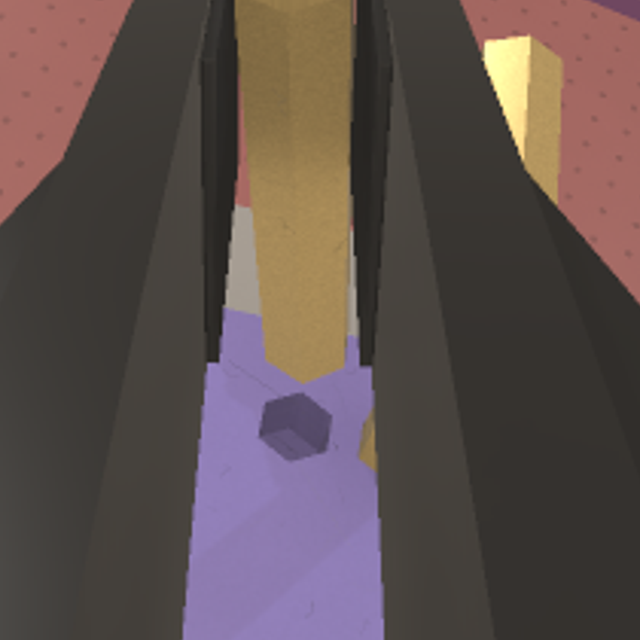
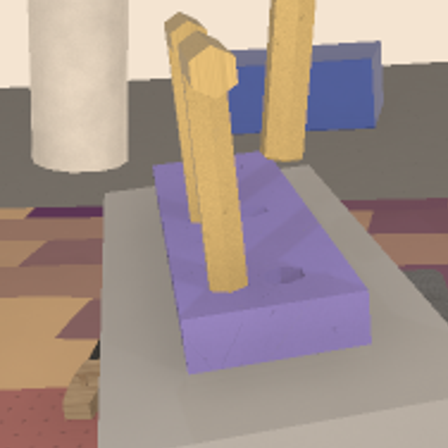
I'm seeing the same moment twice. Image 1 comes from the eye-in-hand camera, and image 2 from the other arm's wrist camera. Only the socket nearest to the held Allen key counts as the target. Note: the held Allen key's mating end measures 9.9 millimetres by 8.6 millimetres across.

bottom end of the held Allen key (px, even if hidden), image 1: (307, 346)
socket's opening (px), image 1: (295, 426)
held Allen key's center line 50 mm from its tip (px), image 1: (297, 41)
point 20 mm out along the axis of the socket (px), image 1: (321, 356)
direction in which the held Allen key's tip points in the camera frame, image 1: [0.01, 0.66, 0.75]
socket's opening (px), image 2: (283, 274)
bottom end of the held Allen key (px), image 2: (281, 157)
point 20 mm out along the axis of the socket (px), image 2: (276, 192)
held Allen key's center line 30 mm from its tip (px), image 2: (291, 19)
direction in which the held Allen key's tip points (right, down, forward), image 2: [-0.07, 0.95, 0.29]
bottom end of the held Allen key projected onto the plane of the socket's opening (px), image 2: (290, 268)
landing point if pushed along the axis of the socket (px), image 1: (275, 442)
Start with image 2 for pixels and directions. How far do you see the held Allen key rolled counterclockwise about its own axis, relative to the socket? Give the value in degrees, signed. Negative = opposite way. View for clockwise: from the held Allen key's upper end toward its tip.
3
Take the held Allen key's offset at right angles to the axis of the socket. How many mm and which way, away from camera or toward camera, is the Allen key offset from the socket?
3.2 mm away from the camera.
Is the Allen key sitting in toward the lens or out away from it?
out
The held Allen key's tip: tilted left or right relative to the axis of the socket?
left
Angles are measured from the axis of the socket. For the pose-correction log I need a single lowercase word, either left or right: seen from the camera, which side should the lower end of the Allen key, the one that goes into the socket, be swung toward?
right
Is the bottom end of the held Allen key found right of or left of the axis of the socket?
right
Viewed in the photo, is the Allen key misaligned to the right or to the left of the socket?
Right
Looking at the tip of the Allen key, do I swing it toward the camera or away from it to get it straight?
Away
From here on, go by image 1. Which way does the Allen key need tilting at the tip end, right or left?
Left
